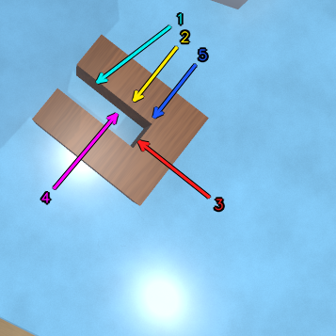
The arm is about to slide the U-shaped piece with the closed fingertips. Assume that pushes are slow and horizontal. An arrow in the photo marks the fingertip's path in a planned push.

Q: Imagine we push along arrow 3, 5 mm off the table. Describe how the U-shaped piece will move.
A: It slides along with almost no turn.
